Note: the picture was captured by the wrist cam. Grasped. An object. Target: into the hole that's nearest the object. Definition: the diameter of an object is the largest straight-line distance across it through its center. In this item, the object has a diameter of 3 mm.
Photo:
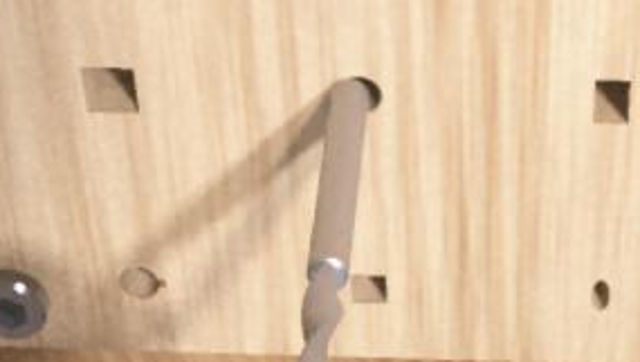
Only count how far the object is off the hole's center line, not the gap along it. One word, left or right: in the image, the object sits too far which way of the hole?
left
